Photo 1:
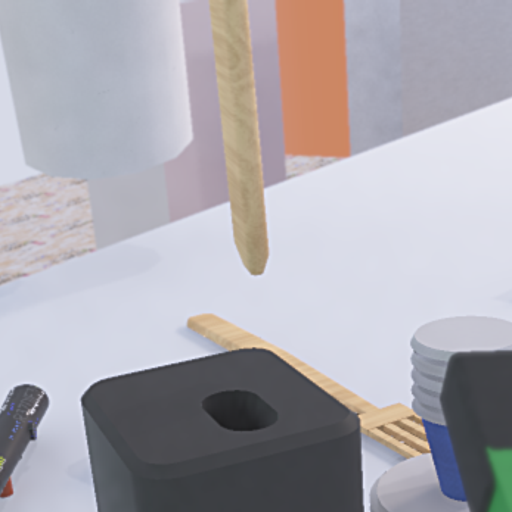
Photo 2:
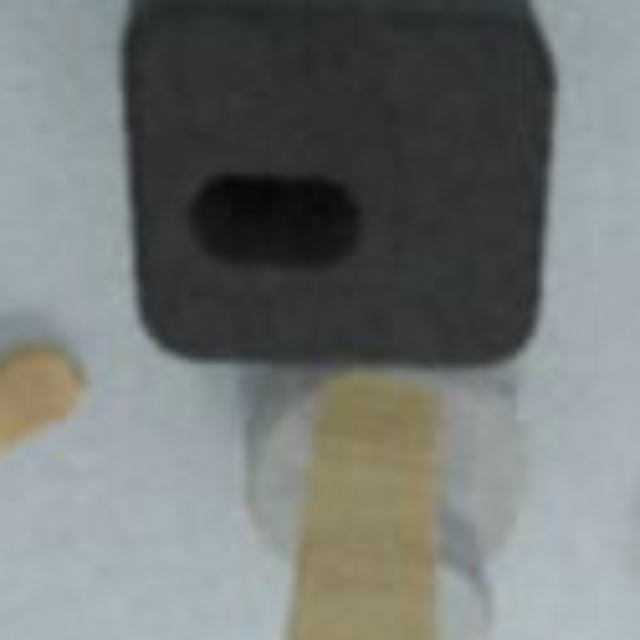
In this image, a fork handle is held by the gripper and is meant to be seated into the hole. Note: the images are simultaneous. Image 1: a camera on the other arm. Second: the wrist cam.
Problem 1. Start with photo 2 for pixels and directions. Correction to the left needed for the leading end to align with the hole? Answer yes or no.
yes

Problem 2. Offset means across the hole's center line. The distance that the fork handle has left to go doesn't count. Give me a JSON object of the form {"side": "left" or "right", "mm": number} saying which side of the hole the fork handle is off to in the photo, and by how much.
{"side": "right", "mm": 9.9}

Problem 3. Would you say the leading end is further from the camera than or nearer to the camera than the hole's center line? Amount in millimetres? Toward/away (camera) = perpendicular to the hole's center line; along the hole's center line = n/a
further, 9.6 mm

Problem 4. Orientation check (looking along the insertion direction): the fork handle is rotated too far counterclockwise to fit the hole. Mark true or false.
False

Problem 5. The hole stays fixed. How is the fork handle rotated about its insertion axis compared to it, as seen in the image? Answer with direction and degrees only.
clockwise 7 degrees

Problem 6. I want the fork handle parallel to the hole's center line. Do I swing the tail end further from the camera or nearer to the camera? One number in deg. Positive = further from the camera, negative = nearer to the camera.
3

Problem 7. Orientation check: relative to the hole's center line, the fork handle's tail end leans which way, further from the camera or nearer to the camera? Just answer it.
nearer

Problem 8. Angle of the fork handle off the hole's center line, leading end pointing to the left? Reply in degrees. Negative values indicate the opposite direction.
-5

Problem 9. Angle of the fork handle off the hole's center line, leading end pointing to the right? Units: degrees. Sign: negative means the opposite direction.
5

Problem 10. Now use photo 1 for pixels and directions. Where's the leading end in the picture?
(253, 268)

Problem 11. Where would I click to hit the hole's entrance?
(239, 409)

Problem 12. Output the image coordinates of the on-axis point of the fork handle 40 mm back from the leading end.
(231, 39)

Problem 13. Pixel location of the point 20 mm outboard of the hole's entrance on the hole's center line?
(229, 303)

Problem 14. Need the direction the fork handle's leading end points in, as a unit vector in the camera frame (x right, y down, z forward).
[0.12, 0.87, 0.48]

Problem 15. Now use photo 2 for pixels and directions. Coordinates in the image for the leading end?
(381, 386)

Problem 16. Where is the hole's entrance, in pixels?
(277, 222)

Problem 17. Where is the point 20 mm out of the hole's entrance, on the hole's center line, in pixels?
(278, 297)

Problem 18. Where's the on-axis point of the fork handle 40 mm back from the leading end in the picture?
(367, 574)

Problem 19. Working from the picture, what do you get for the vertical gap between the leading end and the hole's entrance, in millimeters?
22.0 mm

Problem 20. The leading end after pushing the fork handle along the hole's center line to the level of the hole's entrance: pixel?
(371, 298)

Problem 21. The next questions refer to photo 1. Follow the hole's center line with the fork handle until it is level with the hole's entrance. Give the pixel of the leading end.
(262, 380)

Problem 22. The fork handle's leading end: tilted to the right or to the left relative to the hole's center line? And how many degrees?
right, 1°

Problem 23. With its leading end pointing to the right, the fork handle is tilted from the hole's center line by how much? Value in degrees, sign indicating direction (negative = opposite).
1
